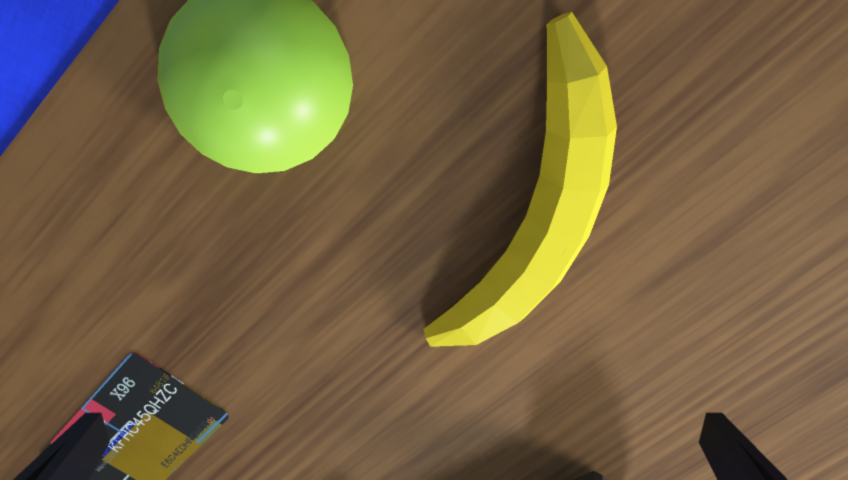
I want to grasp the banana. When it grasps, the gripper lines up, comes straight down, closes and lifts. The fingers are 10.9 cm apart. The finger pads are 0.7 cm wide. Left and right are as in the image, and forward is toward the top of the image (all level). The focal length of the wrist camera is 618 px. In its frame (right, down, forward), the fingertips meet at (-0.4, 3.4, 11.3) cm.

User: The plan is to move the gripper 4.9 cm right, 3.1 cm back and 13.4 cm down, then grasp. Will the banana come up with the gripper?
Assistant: Yes.
